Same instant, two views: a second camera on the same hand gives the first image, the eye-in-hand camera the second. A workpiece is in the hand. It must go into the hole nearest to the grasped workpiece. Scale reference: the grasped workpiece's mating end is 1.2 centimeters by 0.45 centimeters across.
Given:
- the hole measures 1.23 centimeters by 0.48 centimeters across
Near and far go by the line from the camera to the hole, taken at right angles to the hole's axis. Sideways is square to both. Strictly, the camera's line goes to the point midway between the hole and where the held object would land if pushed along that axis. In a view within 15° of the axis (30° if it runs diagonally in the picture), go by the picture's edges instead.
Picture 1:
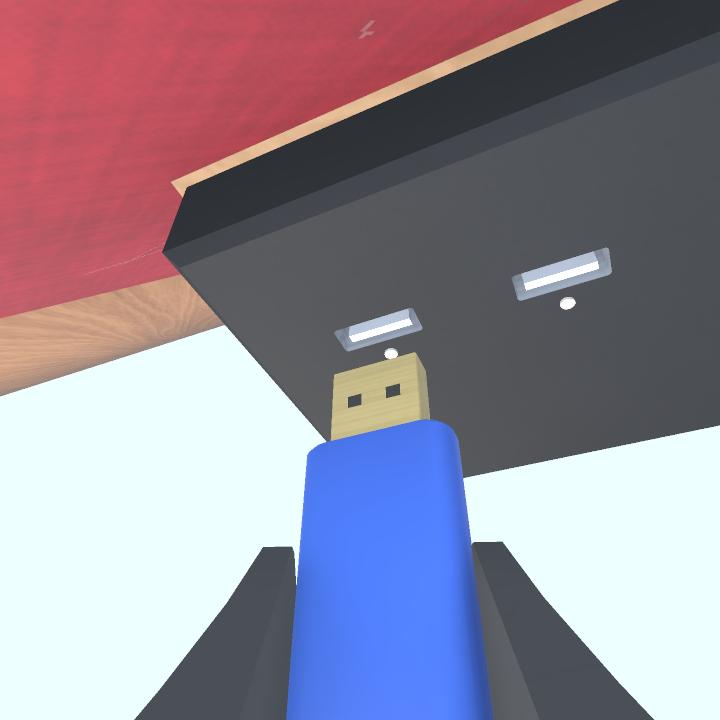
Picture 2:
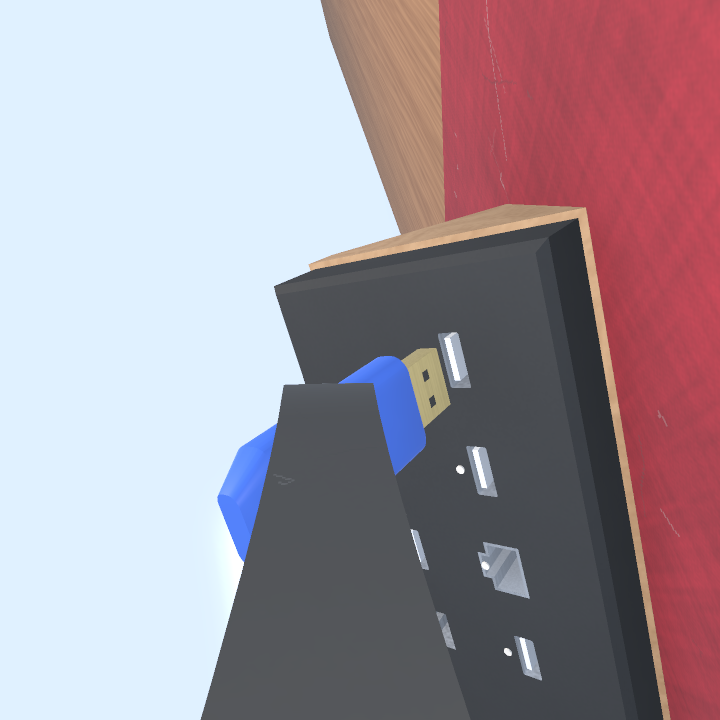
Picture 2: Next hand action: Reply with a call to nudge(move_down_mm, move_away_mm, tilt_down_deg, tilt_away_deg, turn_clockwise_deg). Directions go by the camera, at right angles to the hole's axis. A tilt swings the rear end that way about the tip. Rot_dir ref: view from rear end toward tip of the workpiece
nudge(0.1, -0.1, 0, 0, 0)
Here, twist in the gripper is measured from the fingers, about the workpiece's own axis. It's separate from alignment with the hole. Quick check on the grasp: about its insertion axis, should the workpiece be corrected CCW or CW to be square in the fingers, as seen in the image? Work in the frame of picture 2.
CW
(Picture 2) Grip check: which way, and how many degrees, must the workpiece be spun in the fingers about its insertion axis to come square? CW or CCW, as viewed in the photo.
CW 21°
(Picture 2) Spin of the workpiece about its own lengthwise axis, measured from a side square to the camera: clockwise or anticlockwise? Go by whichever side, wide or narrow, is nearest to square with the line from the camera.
Clockwise
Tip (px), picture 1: [379, 372]
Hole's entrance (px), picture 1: [378, 330]
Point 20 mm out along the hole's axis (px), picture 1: [381, 446]
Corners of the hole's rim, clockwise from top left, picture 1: [333, 331], [412, 307], [423, 329], [346, 352]
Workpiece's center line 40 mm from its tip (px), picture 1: [386, 711]
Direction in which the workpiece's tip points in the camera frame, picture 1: [0.01, -0.75, 0.66]
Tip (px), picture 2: [434, 376]
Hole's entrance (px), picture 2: [454, 360]
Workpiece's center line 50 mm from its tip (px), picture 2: [244, 527]
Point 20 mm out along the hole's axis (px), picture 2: [401, 403]
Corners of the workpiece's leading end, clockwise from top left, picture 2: [417, 348], [436, 347], [451, 404], [432, 403]
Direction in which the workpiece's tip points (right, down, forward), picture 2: [0.60, -0.38, 0.70]
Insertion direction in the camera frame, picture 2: [0.60, -0.39, 0.70]
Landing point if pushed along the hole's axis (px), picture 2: [453, 360]
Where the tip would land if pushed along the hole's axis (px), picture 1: [378, 331]
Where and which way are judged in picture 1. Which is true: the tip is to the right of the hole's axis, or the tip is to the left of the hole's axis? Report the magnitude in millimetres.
0.0 mm
